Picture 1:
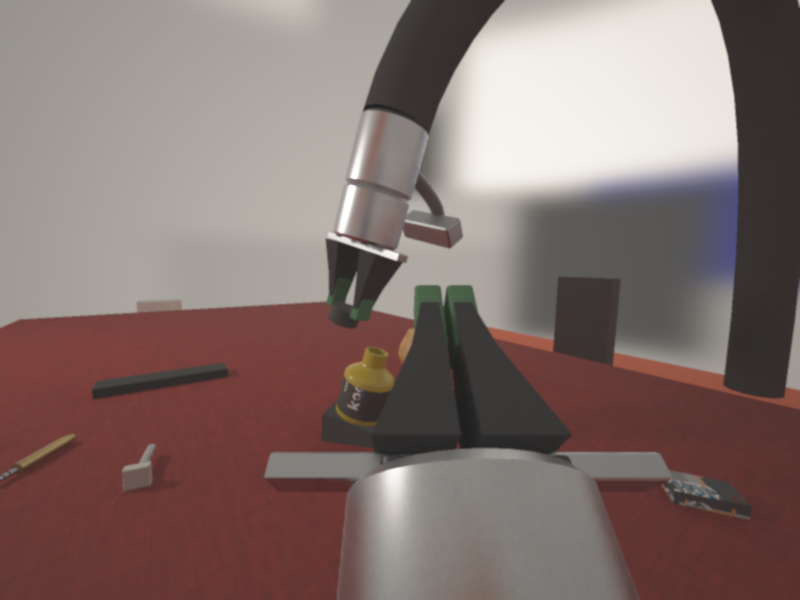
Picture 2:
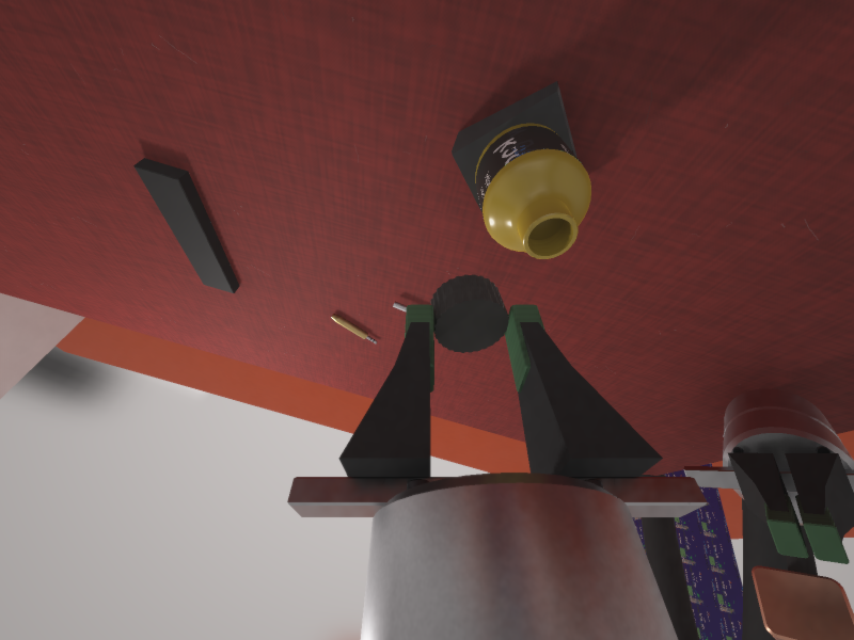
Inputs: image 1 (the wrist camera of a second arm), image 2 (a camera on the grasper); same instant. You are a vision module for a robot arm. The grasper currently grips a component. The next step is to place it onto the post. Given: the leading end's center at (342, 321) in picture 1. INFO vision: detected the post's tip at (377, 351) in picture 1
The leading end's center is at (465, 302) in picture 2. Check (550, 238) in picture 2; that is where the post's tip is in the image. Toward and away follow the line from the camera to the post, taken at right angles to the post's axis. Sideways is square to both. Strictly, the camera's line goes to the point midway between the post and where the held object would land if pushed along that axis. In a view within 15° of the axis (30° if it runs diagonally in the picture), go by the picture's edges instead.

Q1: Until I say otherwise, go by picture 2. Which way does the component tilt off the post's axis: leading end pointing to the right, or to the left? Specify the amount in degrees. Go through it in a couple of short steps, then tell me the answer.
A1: Leading end at (465, 302)
10 mm back along its center line: (469, 321)
If it were straight, that would be at (467, 322)
The difference has a component of 2.8 px to the right
At about 2.78 px/mm, that's 2.8 / 2.78 = 1.0 mm
Its rear end leans asin(1.0 / 10) = 6° that way, so its leading end points to the left
So: Left, 6°

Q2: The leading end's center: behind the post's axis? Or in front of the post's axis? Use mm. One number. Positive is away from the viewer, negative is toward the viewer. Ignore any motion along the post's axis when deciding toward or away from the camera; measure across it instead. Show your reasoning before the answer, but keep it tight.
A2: Picture 2: leading end at (465, 302), post at (550, 238)
Picture 1: leading end at (342, 321), post at (377, 351)
Let g be the gap along the axis, d the offset away from picture 2's camera, and s the offset to the right in picture 2
s ≈ -35.9 mm
In picture 2 it looks 7.8 mm out along the axis: 0.61 g + 0.78 d + 0.17 s = 7.8
In picture 1 it looks 16.4 mm out along the axis: 0.95 g - 0.3 d - 0.12 s = 16.4
Solving: g = 14.7 mm, d = 6.3 mm
So: 6.3

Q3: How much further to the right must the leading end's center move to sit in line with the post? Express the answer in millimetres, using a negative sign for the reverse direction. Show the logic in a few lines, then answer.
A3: Leading end at (465, 302), post at (550, 238)
Gap along the axis ≈ 14.9 mm
Pushed straight on, it lands at (462, 278)
Its miss has a component of 95.3 px to the left
Scale that way ≈ 2.65 px/mm
Offset = 95.3 / 2.65 = 36.0 mm
So: 36.0

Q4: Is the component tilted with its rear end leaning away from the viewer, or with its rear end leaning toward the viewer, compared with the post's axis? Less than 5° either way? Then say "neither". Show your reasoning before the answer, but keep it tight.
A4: Leading end at (465, 302)
10 mm back along its center line: (469, 321)
If it were straight, that would be at (467, 322)
The difference has a component of 0.1 px toward the viewer
At about 1.95 px/mm, that's 0.1 / 1.95 = 0.1 mm
Its rear end leans asin(0.1 / 10) = 1° that way, so its leading end points away from the viewer
So: neither
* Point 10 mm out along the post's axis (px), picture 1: (380, 340)
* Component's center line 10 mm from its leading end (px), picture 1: (346, 311)
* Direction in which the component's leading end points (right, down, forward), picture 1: [-0.36, 0.91, 0.19]
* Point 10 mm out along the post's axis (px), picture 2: (557, 253)
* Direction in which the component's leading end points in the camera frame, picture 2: [-0.09, -0.69, 0.72]
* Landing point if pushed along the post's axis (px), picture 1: (338, 337)
